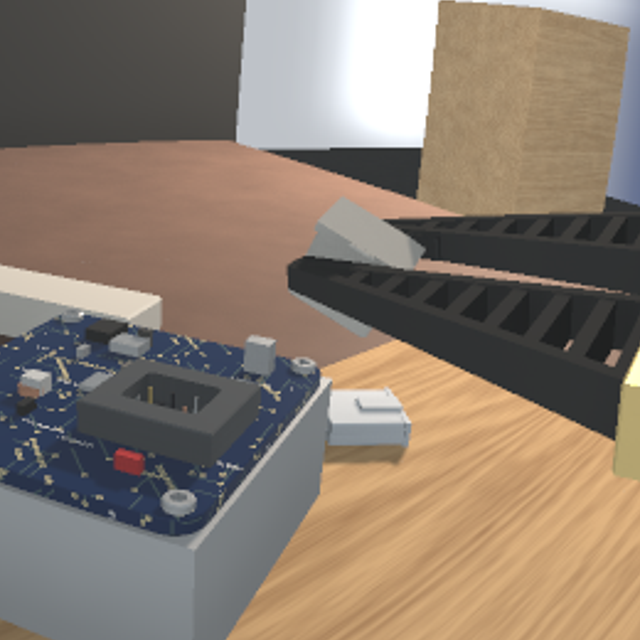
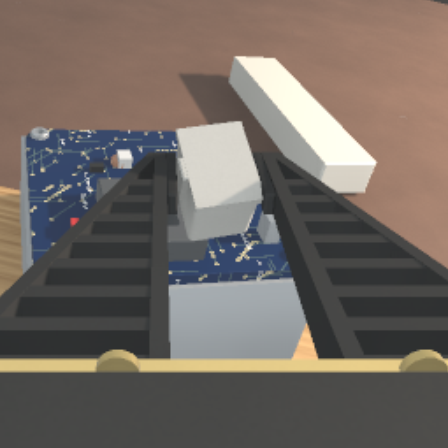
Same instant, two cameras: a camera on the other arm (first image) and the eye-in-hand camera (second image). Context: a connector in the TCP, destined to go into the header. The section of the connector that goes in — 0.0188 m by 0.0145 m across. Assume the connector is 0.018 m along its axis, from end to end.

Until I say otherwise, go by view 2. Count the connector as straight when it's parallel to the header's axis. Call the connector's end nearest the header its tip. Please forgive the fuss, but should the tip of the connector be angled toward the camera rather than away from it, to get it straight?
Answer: Yes
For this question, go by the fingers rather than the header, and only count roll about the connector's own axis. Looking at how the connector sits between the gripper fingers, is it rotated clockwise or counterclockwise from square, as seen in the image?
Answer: Counterclockwise
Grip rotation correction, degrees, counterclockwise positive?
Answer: -11°
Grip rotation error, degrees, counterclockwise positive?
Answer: +11°
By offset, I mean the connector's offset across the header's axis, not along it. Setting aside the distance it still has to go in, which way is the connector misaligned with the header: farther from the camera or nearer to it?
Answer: Nearer
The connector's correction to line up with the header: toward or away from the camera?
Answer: Away
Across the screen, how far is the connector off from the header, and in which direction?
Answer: 15.6 mm to the right
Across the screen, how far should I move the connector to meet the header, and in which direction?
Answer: 15.6 mm to the left
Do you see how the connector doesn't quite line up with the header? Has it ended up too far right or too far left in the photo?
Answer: It's ended up too far right.
